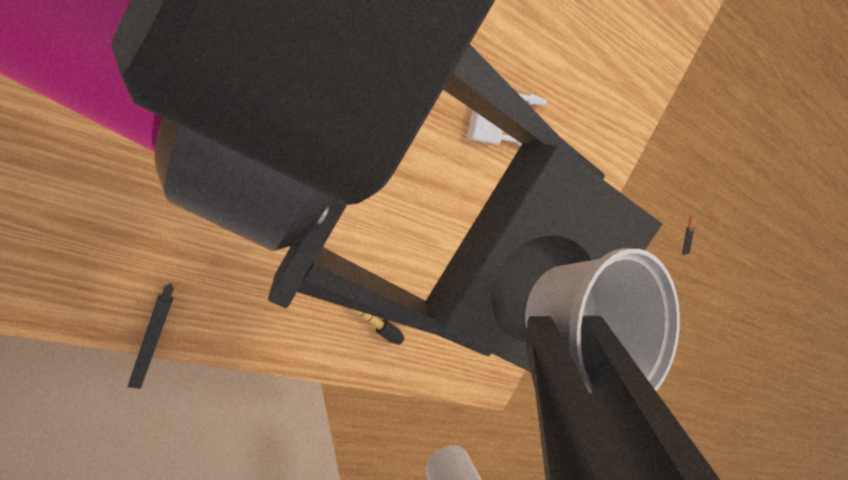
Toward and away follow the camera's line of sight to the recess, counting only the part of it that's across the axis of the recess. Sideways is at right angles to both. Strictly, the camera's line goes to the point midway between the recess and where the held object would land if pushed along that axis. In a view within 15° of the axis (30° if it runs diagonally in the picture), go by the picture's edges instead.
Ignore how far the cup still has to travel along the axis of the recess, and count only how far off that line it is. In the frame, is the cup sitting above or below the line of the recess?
Below
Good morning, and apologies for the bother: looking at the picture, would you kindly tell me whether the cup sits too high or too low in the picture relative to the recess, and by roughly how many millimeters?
Too low, by 2.3 mm
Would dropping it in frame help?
No
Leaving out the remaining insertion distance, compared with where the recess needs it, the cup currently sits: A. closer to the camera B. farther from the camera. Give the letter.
A
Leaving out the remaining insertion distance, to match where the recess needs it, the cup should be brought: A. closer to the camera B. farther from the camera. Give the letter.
B
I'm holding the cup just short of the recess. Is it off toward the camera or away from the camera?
It's off toward the camera.
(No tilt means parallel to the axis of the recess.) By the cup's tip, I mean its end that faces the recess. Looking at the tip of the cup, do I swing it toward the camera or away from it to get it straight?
Away
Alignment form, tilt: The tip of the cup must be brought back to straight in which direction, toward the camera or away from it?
The tip must be brought back 5° away from the camera.
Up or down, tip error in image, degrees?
Down 20°
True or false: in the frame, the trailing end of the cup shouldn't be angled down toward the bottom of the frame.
False
